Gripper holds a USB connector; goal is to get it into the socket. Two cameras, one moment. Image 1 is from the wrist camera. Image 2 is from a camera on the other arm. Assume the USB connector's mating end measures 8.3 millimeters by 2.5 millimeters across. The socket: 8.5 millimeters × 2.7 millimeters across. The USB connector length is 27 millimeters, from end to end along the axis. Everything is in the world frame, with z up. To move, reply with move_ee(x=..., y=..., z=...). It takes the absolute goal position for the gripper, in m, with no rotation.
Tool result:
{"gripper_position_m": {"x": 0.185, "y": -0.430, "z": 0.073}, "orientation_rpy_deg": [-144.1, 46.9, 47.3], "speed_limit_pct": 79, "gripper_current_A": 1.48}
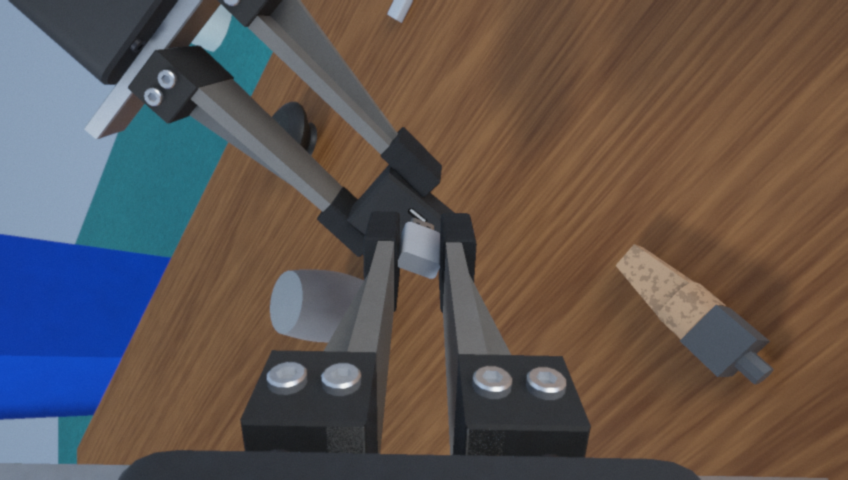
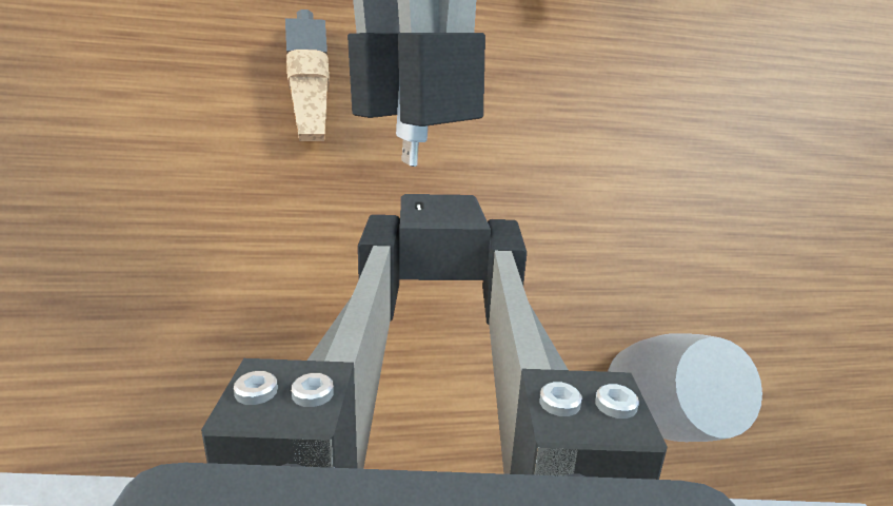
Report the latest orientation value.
[-144.1, 46.9, 47.3]

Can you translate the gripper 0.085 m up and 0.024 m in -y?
move_ee(x=0.185, y=-0.454, z=0.158)
